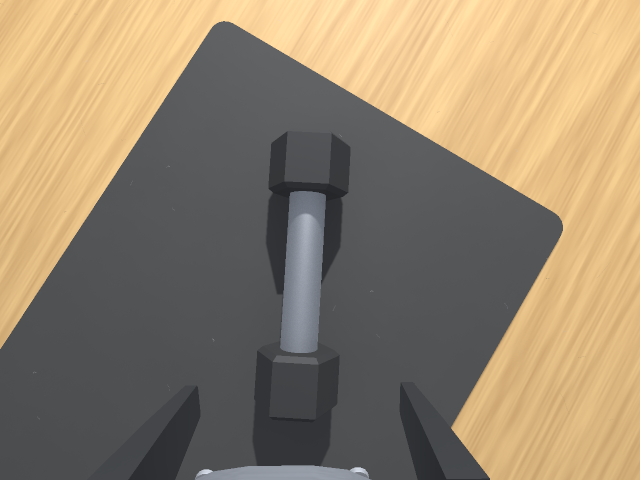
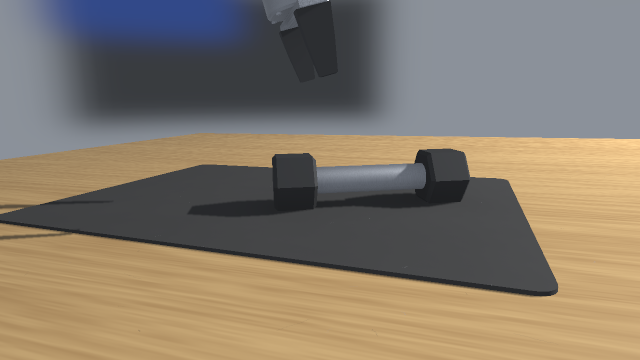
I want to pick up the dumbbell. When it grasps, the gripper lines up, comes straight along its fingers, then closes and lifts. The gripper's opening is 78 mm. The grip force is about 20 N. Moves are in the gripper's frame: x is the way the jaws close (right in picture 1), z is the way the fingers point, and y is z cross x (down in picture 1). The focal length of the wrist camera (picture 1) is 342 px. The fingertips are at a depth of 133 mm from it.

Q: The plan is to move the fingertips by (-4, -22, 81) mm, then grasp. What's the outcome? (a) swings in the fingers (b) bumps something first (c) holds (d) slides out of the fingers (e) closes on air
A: e

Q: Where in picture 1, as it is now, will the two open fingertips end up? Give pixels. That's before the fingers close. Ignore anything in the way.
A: (236, 280) and (364, 278)
